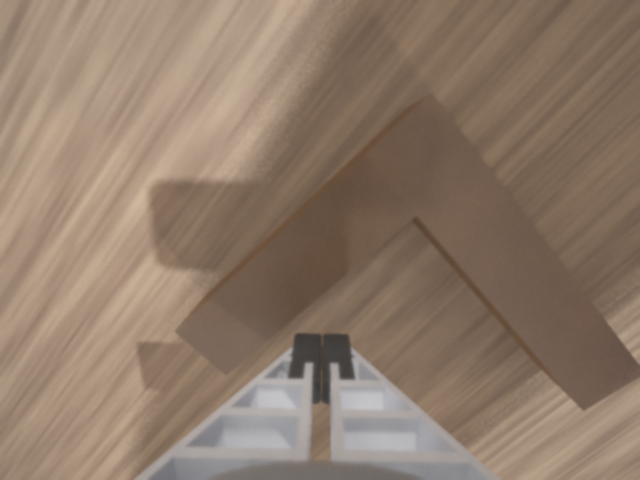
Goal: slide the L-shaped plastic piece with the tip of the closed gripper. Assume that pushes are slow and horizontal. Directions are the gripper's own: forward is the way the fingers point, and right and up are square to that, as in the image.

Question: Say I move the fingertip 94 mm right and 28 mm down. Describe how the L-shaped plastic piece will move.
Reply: It slides along with almost no turn.

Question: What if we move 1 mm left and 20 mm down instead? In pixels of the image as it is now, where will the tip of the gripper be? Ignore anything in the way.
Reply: (317, 397)
